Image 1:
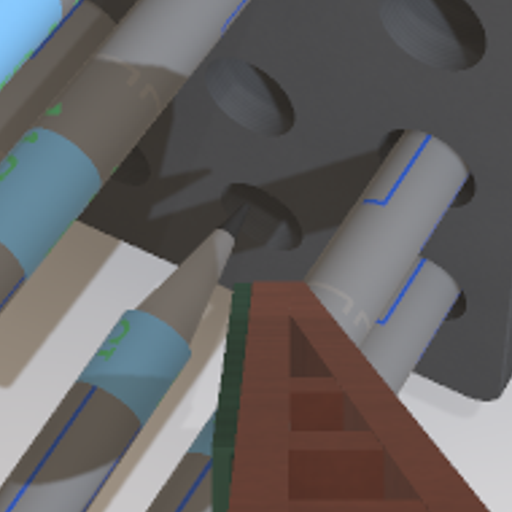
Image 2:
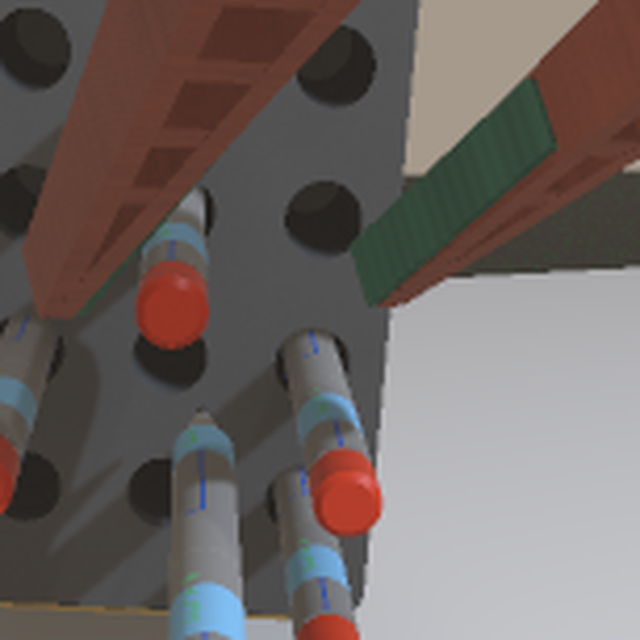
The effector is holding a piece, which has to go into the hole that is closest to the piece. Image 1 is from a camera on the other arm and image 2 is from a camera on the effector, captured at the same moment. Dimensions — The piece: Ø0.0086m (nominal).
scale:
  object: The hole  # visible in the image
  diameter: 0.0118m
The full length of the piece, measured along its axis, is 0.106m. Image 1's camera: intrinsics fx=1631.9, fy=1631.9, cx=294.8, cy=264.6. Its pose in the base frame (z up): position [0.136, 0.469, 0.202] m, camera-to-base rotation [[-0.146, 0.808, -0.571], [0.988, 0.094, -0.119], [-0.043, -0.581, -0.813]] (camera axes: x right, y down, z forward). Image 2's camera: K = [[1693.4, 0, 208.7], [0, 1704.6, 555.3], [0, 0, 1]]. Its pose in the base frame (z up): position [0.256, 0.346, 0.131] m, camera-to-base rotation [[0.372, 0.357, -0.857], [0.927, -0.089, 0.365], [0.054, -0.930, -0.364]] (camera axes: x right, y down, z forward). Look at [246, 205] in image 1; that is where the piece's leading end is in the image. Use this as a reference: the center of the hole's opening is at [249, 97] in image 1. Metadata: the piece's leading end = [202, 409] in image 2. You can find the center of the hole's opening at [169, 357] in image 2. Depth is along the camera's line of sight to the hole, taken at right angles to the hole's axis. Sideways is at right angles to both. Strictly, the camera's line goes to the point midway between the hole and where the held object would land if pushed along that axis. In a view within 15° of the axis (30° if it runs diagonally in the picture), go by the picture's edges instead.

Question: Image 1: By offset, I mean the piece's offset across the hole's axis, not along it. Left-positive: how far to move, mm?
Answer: 7.0 mm

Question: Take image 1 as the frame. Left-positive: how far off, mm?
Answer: -7.0 mm

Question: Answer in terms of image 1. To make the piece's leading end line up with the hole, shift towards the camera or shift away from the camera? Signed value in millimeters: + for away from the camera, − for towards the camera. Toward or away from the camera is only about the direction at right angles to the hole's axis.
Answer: -2.3

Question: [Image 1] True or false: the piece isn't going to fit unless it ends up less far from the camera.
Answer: True

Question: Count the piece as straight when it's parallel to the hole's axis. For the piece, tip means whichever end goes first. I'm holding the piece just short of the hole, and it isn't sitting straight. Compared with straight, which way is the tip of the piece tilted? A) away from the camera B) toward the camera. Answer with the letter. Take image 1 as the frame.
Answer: B

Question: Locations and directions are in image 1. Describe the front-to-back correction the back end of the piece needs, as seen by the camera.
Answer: Leaning toward the camera
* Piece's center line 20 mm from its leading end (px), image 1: [151, 343]
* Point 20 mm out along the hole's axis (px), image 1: [154, 222]
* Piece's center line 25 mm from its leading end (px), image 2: [203, 468]
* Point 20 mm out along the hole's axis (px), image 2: [168, 392]
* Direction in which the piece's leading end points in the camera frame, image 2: [-0.01, -0.41, 0.91]
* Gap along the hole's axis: 10.2 mm
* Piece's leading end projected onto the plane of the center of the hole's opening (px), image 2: [201, 390]
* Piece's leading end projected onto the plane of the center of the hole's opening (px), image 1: [292, 142]

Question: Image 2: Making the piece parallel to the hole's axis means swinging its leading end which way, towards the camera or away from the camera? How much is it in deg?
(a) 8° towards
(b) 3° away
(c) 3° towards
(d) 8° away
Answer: b

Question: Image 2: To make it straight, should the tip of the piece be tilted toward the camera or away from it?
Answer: The tip should be tilted 3° away from the camera.
